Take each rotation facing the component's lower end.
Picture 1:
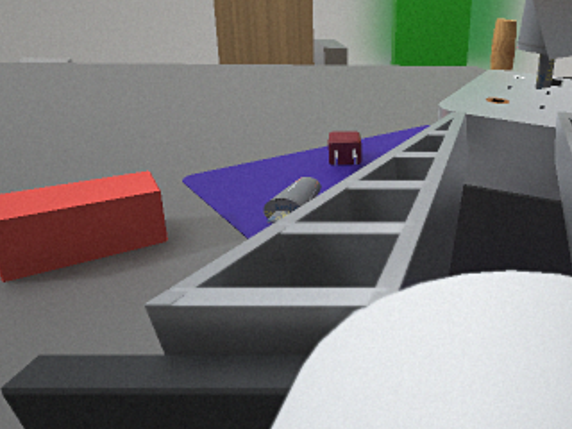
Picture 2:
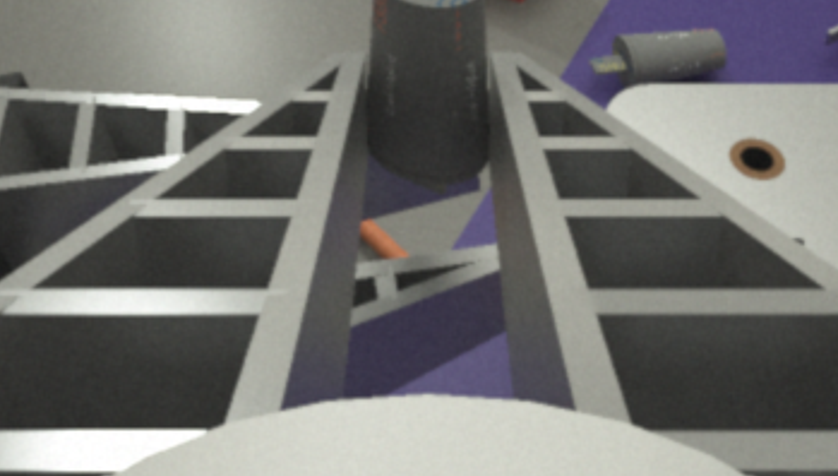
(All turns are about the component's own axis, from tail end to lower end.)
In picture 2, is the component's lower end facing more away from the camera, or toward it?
away

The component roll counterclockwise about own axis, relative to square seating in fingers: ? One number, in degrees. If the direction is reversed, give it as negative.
27

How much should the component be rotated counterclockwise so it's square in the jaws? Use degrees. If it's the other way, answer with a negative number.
-27
